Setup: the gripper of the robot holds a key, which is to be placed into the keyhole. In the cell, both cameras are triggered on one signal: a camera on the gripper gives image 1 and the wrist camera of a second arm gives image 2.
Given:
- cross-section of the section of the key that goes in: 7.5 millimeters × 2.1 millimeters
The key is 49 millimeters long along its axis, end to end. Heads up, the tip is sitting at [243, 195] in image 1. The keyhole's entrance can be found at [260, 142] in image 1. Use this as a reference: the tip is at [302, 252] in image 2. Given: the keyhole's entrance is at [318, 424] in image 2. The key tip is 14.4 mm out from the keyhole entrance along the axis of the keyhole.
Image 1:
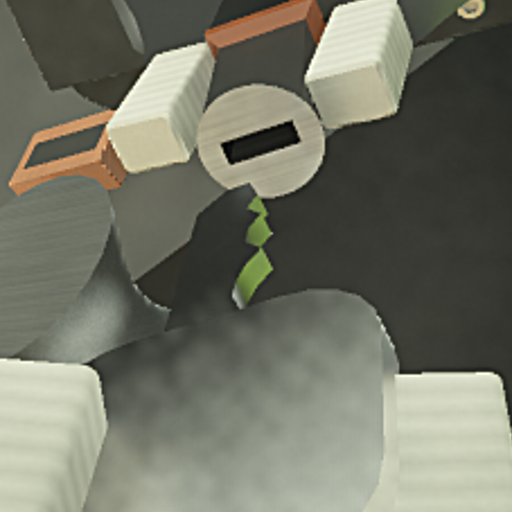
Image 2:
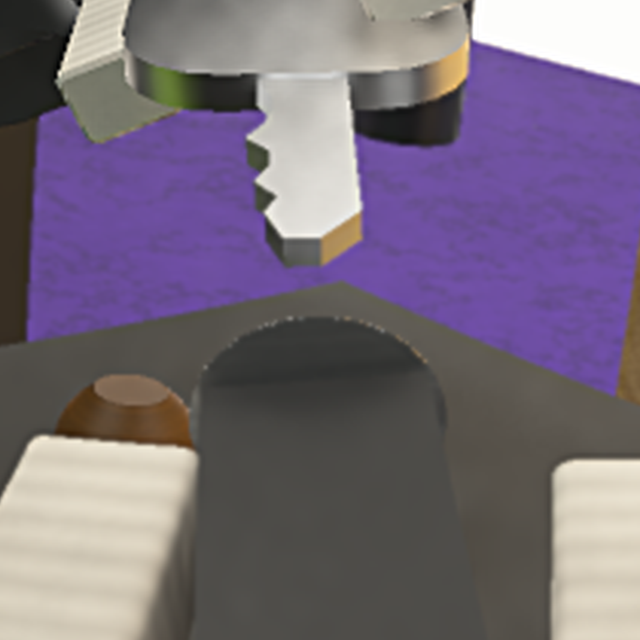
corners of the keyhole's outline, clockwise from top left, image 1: [219, 143], [292, 119], [301, 142], [229, 165]
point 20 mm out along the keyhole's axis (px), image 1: [248, 249]
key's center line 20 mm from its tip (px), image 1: [216, 321]
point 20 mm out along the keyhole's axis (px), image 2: [303, 240]
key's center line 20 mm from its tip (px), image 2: [297, 103]
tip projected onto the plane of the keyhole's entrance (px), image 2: [313, 388]
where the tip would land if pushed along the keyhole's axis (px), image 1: [252, 124]
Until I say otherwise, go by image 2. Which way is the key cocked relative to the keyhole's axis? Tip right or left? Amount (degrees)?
1° left
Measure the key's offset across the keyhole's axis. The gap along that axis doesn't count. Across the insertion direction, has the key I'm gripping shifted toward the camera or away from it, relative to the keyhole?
It has shifted toward the camera.
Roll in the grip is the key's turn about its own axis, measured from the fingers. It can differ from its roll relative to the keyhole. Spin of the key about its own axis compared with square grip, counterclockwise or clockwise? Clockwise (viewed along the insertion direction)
counterclockwise
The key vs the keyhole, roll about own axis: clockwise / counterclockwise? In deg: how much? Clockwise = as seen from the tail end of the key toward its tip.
2° counterclockwise
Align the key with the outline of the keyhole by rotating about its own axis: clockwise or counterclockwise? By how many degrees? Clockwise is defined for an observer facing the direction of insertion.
2° clockwise
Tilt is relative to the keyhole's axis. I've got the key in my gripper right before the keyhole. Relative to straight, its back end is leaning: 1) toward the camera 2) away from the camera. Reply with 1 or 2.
1
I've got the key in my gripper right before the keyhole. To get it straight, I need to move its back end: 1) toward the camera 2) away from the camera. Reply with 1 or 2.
2
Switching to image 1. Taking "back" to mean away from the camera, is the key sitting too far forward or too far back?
too far forward
